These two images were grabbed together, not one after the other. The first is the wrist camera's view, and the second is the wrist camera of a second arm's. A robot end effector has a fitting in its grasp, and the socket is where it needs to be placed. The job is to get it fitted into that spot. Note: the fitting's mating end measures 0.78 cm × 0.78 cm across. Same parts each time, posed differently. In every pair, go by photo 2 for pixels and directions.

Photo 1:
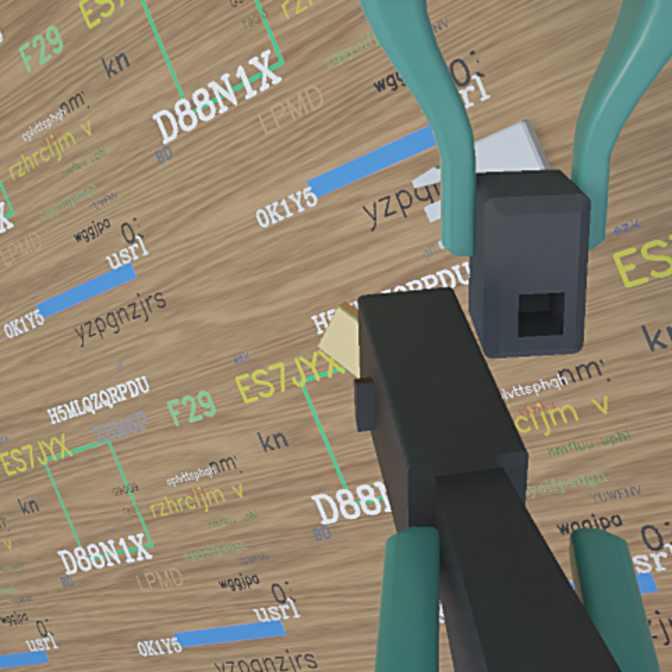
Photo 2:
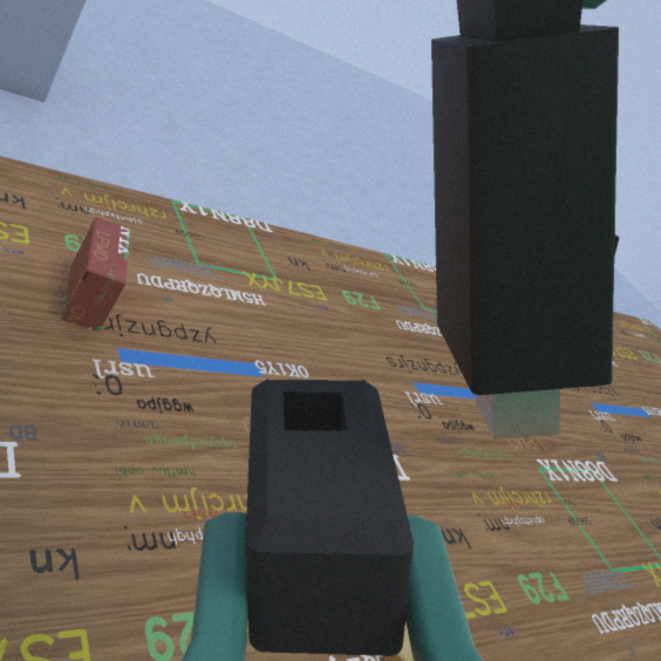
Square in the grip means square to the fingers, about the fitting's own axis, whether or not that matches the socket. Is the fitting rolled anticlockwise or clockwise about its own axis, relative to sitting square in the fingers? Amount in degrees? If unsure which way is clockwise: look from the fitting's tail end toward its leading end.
1.4° clockwise
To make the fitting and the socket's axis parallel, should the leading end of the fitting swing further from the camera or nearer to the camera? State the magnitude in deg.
3.8° further
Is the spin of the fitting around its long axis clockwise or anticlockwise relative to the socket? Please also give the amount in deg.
0.0°
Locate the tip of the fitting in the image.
(515, 419)
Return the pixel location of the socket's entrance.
(314, 410)
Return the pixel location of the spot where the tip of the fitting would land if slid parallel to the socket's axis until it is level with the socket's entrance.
(514, 425)
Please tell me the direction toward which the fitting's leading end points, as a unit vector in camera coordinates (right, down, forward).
[0.13, 0.94, 0.31]
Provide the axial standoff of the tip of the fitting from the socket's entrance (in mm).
0.9

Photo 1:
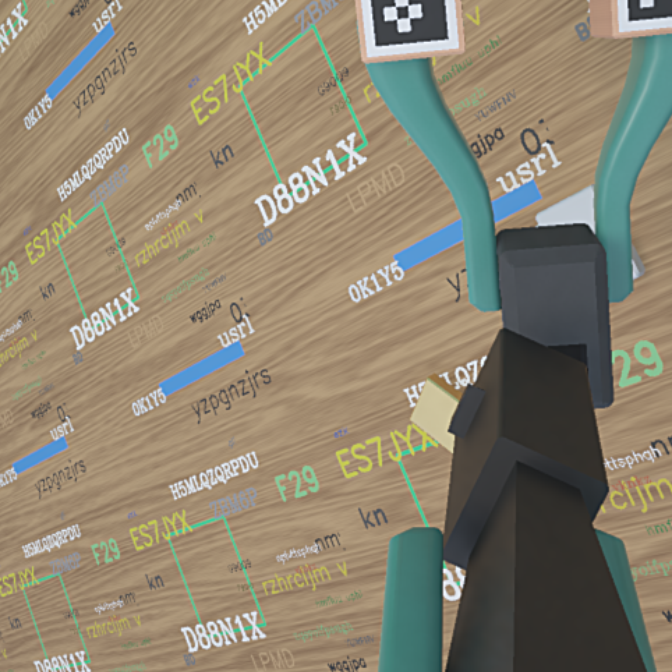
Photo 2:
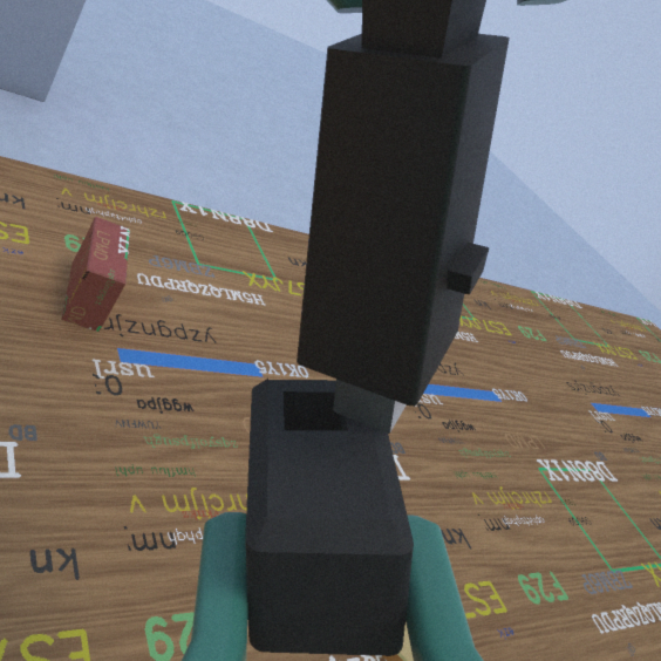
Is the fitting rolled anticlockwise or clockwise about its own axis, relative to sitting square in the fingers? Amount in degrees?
24.0° clockwise
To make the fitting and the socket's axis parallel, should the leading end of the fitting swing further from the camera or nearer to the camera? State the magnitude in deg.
2.2° nearer
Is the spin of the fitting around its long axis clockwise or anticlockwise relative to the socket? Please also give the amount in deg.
28.6° clockwise
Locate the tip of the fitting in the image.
(371, 406)
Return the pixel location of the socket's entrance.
(314, 410)
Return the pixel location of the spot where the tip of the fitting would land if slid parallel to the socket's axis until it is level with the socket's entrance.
(371, 409)
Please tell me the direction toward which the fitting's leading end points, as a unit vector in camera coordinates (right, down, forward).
[-0.01, 0.89, 0.45]
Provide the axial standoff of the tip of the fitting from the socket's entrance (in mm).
0.4
